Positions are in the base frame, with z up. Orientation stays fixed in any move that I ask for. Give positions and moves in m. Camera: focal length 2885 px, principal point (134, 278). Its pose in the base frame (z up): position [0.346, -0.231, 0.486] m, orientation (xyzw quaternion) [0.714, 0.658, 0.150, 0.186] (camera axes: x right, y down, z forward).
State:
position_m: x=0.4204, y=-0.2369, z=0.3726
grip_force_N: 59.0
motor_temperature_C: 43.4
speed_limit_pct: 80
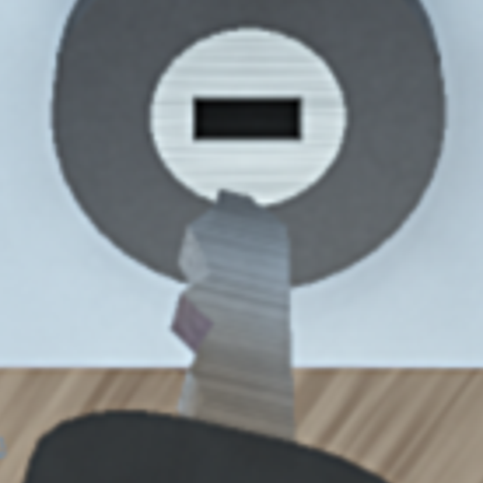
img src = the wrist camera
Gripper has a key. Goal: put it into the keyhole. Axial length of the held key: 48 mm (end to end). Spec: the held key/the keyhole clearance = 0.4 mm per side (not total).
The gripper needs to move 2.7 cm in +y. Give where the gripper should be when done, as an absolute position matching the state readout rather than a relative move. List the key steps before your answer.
Now at x=0.4204, y=-0.2369, z=0.3726
Move by x=0.0000, y=0.0270, z=0.0000
x: 0.4204 + 0.0000 = 0.4204
y: -0.2369 + 0.0270 = -0.2099
z: 0.3726 + 0.0000 = 0.3726
So: x=0.4204, y=-0.2099, z=0.3726
